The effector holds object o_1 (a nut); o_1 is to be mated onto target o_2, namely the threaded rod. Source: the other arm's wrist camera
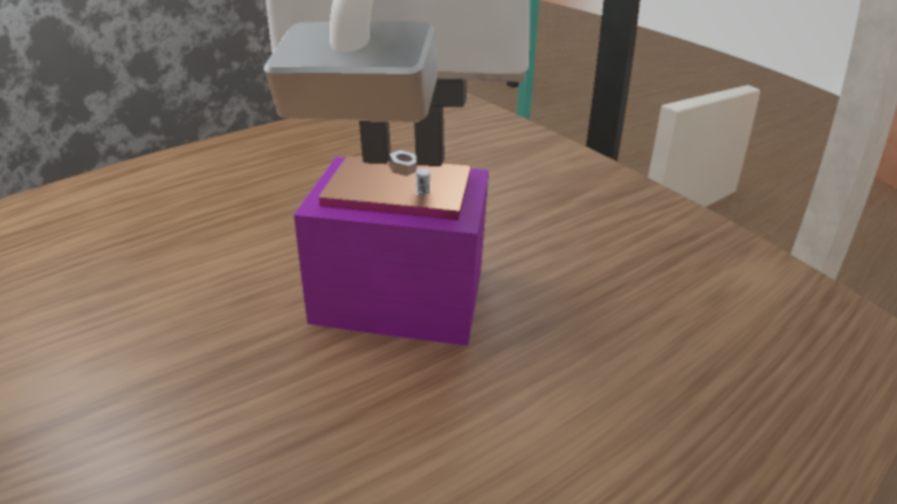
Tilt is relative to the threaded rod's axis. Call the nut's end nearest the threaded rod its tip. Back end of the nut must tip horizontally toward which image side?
Left
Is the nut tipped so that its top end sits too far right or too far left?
right
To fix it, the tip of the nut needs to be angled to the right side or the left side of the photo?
It needs to be angled to the right side.
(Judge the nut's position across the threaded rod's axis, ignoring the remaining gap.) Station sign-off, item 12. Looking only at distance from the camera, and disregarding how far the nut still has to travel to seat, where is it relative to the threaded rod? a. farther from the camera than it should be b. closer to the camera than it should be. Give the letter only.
b
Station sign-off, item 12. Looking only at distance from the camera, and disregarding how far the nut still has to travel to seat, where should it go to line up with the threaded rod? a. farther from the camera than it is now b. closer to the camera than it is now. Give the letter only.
a
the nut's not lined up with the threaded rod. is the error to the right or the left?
to the left
